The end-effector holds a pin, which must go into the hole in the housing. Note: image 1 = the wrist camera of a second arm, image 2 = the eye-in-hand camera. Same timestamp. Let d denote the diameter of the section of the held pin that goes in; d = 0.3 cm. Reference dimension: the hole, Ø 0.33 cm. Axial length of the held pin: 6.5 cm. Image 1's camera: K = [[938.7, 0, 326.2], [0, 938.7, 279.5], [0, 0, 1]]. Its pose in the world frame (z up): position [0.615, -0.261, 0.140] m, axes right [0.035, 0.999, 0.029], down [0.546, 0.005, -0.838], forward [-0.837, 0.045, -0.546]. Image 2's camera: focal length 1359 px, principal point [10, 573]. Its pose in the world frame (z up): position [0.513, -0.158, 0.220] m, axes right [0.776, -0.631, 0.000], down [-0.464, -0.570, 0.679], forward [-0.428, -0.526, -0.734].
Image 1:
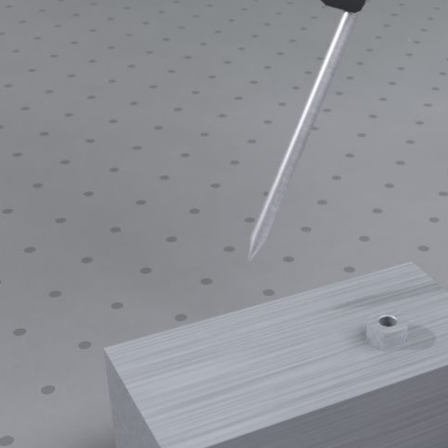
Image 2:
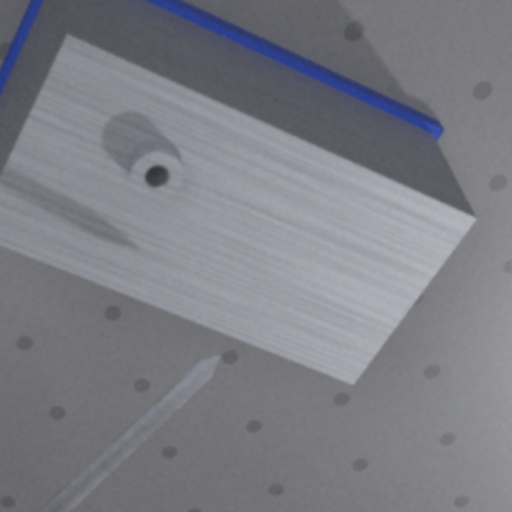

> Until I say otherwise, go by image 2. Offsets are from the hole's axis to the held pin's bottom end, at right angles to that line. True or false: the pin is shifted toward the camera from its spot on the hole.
False
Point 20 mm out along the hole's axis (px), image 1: [395, 228]
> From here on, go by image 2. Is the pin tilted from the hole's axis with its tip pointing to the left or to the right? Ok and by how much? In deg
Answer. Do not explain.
Right, 32.7°
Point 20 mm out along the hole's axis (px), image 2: [168, 246]
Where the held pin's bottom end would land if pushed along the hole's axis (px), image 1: [249, 297]
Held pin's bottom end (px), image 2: [218, 356]
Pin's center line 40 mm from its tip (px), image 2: [79, 487]
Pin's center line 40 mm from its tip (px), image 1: [330, 62]
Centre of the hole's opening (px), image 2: [156, 177]
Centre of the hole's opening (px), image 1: [387, 320]
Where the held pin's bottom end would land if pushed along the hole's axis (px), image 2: [212, 326]
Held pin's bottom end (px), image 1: [248, 260]
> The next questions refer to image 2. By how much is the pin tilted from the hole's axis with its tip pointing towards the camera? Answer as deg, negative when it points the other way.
-11.5
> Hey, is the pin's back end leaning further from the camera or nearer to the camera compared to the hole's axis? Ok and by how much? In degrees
Nearer, 11.5°
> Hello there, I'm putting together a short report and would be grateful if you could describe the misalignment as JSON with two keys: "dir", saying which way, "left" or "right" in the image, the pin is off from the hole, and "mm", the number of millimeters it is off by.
{"dir": "right", "mm": 4.0}
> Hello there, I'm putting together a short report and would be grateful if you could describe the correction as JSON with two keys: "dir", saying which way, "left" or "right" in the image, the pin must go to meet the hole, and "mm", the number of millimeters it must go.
{"dir": "left", "mm": 4.0}
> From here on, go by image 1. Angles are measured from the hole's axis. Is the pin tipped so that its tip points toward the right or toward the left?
Its tip points toward the left.
